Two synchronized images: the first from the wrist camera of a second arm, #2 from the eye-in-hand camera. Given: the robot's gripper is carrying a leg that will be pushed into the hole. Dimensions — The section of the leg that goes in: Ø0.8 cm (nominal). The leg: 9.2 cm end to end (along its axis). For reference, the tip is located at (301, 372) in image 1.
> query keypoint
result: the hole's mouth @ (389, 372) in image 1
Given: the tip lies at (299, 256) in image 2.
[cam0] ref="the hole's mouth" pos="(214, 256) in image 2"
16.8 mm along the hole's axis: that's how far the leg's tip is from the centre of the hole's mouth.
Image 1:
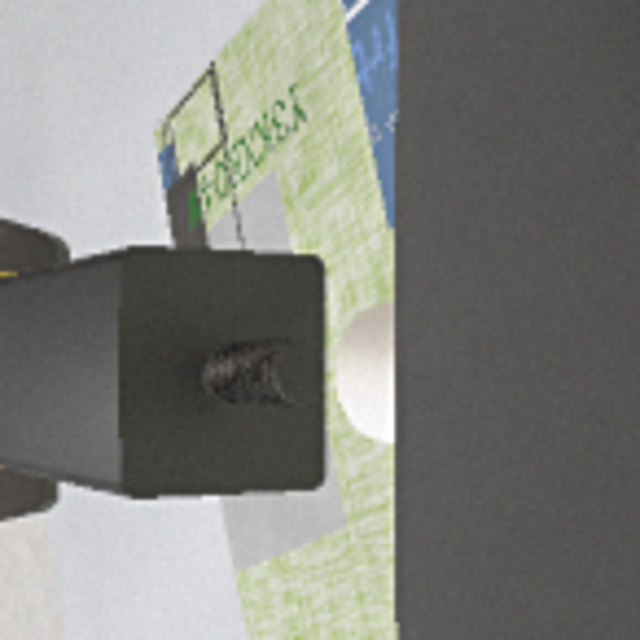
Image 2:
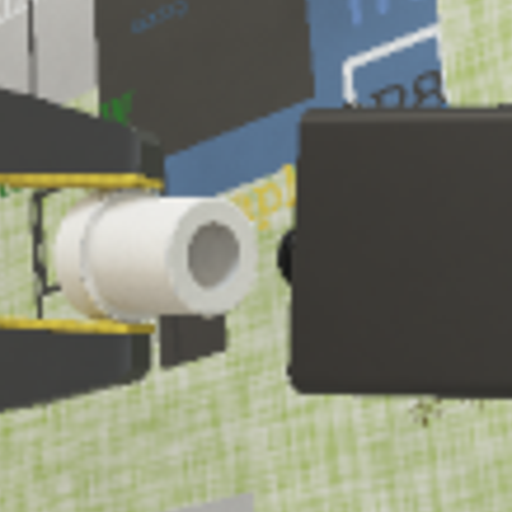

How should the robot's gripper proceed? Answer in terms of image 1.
It's lined up and straight, so guide it straight in.
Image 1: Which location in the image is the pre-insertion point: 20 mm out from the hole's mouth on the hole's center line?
(286, 372)
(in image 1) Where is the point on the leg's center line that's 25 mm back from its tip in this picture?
(193, 372)
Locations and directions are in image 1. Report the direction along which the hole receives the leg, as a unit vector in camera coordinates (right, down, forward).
[0.66, 0.00, -0.75]
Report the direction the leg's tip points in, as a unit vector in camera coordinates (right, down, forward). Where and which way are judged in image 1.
[0.66, 0.00, -0.75]
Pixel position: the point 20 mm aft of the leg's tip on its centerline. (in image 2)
(416, 257)
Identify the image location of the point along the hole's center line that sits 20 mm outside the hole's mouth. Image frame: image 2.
(317, 256)
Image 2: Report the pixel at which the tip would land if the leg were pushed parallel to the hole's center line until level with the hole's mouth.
(214, 256)
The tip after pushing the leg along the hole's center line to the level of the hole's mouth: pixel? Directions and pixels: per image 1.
(389, 372)
